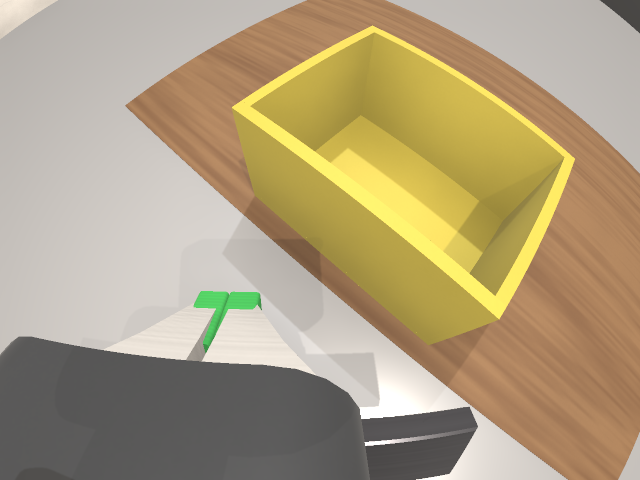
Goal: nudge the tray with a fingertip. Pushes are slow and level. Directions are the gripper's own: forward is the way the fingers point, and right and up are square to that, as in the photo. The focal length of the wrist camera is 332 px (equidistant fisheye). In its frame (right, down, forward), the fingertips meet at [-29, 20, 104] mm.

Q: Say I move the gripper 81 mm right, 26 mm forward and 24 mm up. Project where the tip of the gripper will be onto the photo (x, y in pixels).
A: [453, 206]

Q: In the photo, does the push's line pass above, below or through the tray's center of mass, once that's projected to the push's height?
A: Below it

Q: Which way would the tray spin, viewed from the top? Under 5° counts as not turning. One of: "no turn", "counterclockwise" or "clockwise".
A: counterclockwise
